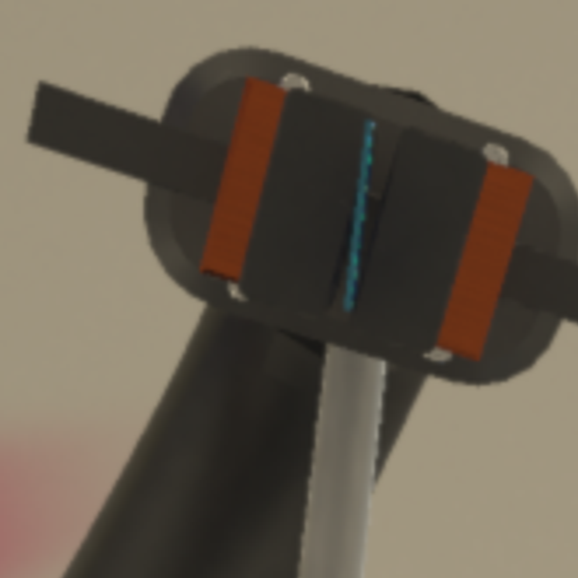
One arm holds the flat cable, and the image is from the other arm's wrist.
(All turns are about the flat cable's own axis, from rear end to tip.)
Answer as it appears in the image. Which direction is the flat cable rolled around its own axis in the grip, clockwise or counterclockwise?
Counterclockwise
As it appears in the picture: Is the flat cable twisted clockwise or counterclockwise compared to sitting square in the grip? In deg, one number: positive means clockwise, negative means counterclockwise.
-8.4
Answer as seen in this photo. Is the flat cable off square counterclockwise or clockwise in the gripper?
Counterclockwise
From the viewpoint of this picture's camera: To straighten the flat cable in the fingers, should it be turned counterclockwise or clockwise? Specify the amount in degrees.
Clockwise, 8.4°
